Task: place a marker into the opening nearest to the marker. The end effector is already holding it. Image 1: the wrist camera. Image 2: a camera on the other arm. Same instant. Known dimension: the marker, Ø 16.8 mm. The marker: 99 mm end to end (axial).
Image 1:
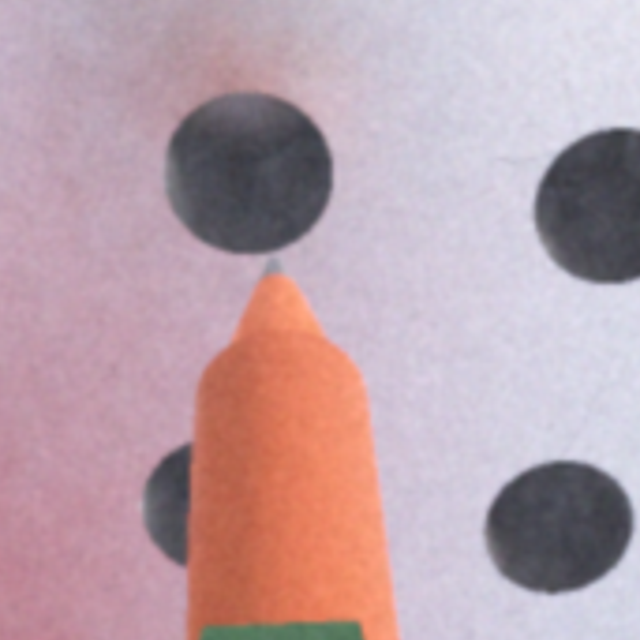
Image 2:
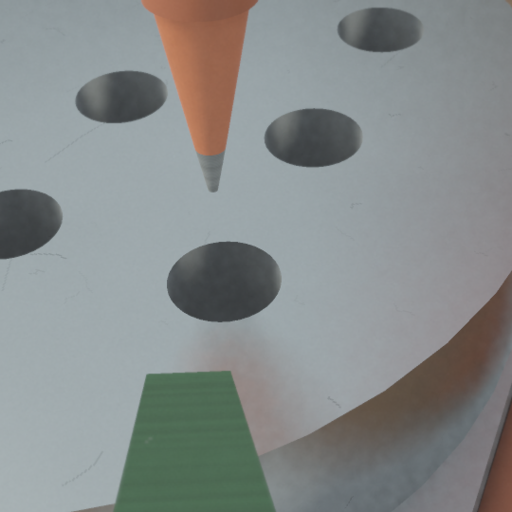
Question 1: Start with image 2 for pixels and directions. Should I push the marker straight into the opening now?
No. Swing the marker's rear end 4° nearer to the camera, pivoting on its leading end. Shift the marker 6.2 mm nearer to the camera. Then guide it straight in.
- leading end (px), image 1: (274, 264)
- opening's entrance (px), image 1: (248, 174)
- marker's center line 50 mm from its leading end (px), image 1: (285, 501)
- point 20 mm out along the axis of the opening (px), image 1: (250, 231)
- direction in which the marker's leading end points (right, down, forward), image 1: [-0.09, -0.50, 0.86]
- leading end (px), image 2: (213, 189)
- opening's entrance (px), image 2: (224, 280)
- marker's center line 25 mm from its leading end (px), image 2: (203, 47)
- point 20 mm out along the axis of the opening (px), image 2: (214, 189)
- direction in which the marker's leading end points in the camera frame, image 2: [0.01, 0.70, 0.71]
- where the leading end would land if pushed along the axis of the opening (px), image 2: (220, 256)
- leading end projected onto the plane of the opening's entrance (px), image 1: (272, 220)
